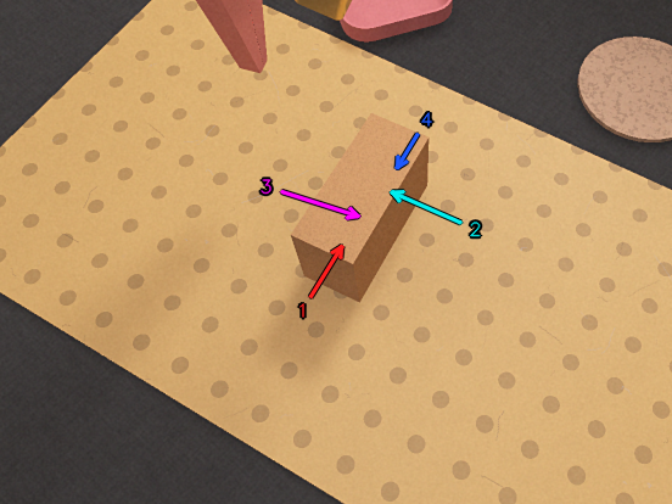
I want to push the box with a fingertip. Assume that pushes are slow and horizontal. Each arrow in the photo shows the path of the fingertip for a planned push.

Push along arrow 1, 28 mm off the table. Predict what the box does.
It slides along with almost no turn.
